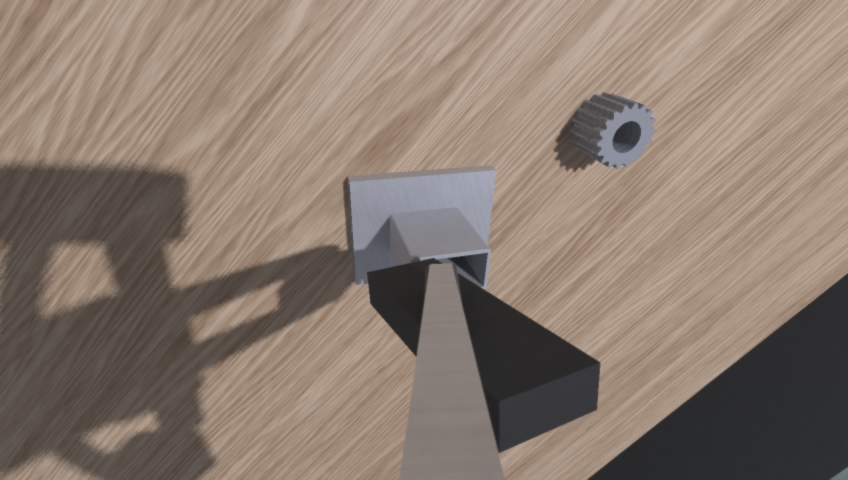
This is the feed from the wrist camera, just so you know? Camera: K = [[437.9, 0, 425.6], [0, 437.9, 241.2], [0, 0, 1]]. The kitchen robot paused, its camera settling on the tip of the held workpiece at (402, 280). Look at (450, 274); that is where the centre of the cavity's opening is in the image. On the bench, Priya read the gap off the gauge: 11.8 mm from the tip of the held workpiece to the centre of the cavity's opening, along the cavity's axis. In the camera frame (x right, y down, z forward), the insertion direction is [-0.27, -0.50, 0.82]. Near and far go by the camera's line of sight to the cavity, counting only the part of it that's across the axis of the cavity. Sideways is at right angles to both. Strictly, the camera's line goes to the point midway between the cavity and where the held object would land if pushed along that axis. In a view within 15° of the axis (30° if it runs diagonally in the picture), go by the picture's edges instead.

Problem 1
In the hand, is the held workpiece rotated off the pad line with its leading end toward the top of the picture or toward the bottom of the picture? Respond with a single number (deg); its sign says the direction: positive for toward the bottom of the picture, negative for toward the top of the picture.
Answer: 0
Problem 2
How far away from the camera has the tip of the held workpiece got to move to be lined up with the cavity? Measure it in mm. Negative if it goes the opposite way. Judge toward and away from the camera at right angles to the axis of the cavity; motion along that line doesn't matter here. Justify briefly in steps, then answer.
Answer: Leading end at (402, 280), cavity at (450, 274)
Gap along the axis ≈ 11.8 mm
Pushed straight in, it lands at (395, 262)
Its miss has a component of 35.4 px nearer to the camera
Scale that way ≈ 2.0 px/mm
Offset = 35.4 / 2.0 = 17.7 mm
=> 17.7
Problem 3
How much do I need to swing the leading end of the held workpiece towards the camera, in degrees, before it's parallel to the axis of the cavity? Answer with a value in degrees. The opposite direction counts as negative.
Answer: 9
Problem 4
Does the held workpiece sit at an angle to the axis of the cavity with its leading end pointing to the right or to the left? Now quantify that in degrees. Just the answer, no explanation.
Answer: 14 deg left
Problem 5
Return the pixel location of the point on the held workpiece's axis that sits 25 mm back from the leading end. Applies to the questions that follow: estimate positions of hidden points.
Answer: (433, 306)
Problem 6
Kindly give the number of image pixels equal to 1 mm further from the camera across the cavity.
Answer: 1.9
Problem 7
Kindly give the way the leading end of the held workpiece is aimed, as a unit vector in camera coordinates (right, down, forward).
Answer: [-0.43, -0.25, 0.87]
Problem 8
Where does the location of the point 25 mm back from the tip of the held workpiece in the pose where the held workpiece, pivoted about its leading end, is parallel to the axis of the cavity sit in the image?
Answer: (420, 325)
